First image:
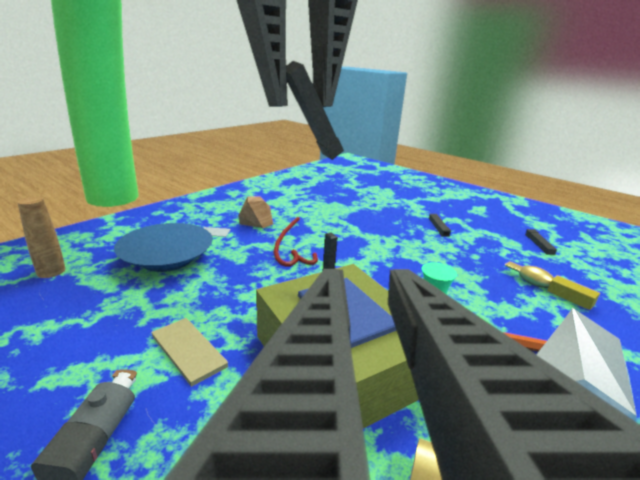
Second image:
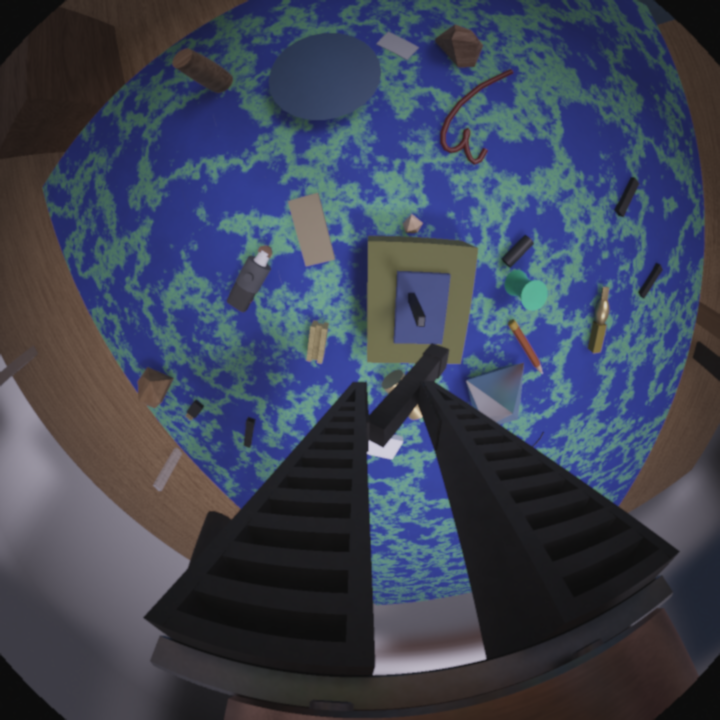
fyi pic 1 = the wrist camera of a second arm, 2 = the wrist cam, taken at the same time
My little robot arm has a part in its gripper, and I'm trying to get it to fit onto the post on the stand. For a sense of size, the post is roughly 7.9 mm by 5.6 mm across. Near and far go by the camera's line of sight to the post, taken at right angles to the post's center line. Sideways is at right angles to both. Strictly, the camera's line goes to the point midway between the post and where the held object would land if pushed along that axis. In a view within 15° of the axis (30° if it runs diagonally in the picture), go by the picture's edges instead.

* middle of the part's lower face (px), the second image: (439, 355)
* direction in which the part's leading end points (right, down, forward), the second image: [0.59, -0.50, 0.63]
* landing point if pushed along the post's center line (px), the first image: (327, 231)
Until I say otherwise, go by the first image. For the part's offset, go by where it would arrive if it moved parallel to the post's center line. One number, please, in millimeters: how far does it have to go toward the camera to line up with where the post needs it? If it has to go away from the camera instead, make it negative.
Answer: +4.2 mm
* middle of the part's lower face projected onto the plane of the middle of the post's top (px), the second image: (422, 315)
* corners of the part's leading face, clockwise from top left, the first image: (321, 153), (333, 144), (344, 150), (332, 160)
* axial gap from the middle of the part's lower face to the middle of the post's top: 53.9 mm
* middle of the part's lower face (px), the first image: (333, 152)
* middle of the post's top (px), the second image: (421, 321)
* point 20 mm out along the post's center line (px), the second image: (426, 334)
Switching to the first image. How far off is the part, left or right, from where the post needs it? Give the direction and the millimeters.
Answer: 2.7 mm left
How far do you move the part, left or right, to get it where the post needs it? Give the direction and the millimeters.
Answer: 2.7 mm right
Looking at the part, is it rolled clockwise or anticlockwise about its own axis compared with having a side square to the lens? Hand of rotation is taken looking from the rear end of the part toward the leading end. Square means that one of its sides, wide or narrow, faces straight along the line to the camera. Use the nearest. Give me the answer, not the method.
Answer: anticlockwise
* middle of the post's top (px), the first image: (331, 234)
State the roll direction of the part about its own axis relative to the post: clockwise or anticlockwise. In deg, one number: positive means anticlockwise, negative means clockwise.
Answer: 0
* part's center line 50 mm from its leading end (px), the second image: (386, 420)
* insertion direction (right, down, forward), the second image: [0.03, -0.51, 0.86]
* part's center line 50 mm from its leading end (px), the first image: (298, 81)
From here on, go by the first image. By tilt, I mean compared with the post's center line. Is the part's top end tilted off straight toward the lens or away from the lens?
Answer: Toward the lens, 26 degrees.
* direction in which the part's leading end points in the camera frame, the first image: [0.38, 0.59, 0.71]
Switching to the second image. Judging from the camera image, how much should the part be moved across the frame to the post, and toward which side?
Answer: 2.2 mm toward the left
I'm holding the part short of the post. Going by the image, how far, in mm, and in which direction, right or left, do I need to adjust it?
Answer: 2.2 mm, left
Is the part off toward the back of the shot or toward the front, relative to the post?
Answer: Toward the front
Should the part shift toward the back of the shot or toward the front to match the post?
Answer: Toward the back
